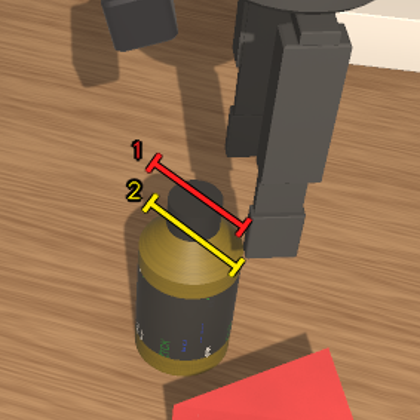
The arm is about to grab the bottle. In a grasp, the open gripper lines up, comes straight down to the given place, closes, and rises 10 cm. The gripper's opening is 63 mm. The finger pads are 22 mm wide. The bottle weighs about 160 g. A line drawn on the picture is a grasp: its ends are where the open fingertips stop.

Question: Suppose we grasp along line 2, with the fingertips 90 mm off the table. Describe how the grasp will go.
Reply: It's held firmly, and lifts cleanly.
